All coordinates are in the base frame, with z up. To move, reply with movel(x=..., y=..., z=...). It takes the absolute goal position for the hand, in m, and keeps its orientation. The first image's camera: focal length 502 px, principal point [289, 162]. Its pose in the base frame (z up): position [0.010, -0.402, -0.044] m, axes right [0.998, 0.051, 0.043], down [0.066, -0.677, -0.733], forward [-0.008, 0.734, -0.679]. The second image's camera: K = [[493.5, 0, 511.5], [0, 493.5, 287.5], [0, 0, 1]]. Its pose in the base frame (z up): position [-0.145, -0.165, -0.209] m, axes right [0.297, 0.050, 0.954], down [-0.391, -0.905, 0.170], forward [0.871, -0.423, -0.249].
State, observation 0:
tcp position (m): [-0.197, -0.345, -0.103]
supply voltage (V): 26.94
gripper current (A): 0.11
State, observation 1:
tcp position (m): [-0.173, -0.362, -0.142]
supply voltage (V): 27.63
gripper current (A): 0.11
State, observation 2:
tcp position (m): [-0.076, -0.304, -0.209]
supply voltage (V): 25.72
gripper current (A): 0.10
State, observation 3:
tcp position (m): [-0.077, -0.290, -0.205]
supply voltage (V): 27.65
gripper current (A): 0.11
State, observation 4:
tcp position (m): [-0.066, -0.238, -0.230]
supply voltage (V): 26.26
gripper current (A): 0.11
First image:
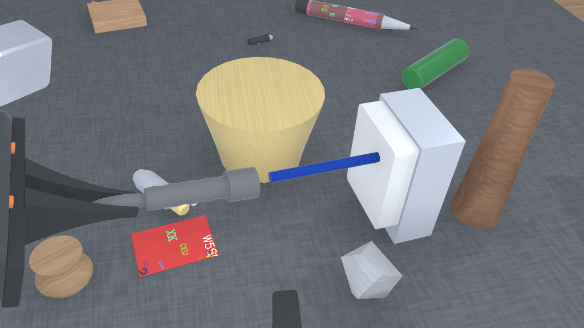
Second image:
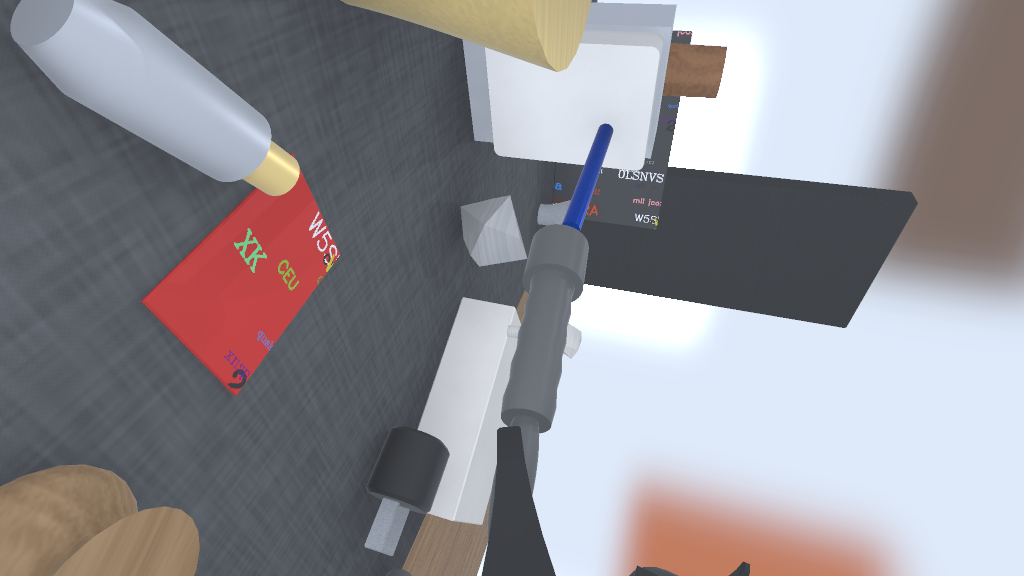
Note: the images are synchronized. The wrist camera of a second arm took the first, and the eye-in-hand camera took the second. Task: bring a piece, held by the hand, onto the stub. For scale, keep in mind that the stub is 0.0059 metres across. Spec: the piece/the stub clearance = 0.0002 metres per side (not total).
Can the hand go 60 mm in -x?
movel(x=-0.126, y=-0.238, z=-0.230)
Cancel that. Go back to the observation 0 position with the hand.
movel(x=-0.197, y=-0.345, z=-0.103)
